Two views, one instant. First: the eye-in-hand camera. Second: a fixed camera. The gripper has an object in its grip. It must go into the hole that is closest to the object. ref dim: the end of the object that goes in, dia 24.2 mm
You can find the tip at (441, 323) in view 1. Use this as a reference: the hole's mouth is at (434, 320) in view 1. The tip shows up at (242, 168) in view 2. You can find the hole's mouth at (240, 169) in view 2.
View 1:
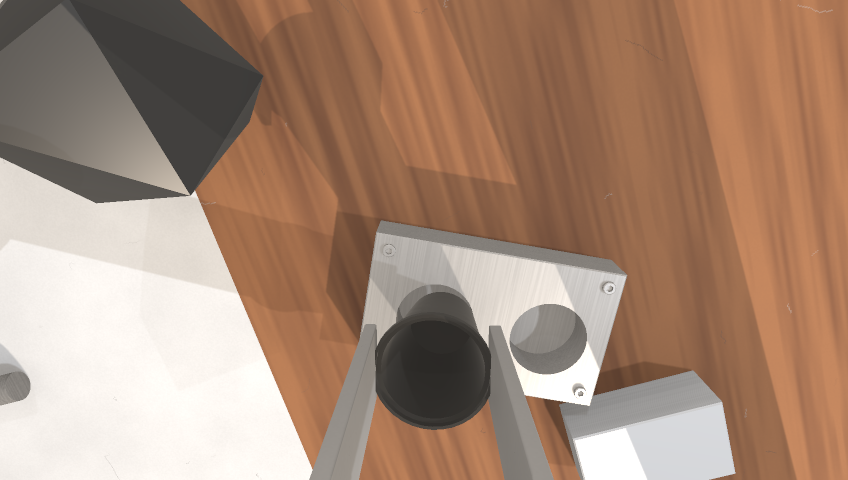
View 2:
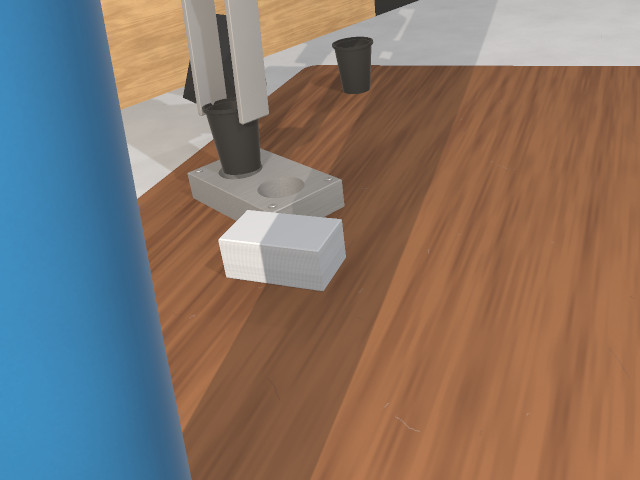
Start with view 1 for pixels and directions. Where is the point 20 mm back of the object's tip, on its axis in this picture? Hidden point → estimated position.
(437, 344)

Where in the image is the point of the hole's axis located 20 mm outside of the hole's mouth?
(434, 345)

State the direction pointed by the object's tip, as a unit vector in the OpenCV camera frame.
[0.09, -0.18, 0.98]

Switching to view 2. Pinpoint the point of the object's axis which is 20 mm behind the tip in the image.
(236, 138)

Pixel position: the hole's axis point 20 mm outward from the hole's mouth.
(235, 140)

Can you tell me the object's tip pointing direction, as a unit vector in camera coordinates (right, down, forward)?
[0.12, 0.91, 0.40]

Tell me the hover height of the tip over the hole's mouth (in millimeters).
1

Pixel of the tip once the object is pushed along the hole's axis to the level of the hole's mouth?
(242, 170)

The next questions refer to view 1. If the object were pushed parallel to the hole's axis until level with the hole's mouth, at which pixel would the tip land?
(441, 322)

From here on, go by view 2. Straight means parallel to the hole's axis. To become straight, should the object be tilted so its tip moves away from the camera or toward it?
It should be tilted so its tip moves away from the camera.

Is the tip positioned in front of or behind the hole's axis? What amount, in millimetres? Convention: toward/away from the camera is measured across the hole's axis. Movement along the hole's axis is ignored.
2 mm in front

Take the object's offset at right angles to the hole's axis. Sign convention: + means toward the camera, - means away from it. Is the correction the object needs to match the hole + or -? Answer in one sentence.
The correction is -.
